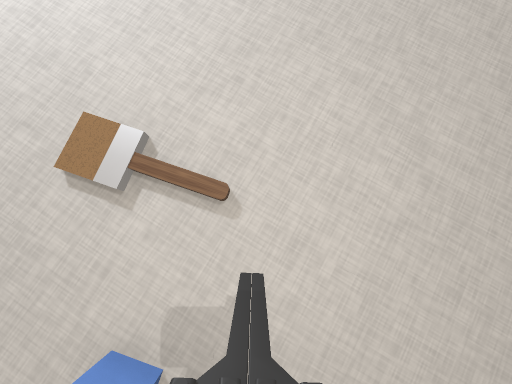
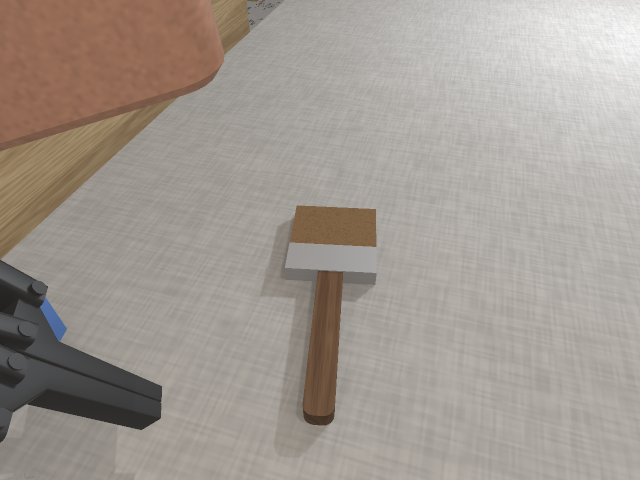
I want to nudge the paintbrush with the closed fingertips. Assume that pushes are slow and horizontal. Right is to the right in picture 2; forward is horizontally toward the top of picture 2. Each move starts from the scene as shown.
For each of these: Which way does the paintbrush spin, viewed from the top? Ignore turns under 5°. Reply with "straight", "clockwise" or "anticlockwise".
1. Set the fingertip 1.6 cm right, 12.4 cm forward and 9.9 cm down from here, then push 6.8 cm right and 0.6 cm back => anticlockwise
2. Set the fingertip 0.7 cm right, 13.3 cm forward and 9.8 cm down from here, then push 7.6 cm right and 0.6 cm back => anticlockwise
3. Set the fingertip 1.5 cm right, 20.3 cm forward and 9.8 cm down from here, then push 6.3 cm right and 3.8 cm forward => clockwise
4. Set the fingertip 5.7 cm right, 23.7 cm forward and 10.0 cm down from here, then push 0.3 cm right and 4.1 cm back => straight
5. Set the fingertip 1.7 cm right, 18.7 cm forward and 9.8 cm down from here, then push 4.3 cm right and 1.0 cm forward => clockwise
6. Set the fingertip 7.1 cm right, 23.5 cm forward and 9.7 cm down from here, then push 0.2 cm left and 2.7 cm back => straight
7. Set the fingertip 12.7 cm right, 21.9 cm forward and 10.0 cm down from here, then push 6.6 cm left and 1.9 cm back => anticlockwise
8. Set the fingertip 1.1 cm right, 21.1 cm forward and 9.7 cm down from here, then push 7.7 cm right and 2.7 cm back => clockwise
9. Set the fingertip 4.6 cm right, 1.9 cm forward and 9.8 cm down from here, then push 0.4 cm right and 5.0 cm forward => straight
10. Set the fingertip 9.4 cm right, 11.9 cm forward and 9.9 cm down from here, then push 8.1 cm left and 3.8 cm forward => clockwise
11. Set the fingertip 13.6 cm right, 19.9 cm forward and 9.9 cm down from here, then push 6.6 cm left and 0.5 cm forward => anticlockwise
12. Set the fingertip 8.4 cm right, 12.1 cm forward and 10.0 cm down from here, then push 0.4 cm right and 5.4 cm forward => anticlockwise
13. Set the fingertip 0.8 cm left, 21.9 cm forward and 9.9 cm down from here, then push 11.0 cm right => clockwise
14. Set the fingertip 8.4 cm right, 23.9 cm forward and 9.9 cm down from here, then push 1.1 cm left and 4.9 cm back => straight
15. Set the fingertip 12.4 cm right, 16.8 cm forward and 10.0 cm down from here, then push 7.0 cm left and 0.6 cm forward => anticlockwise
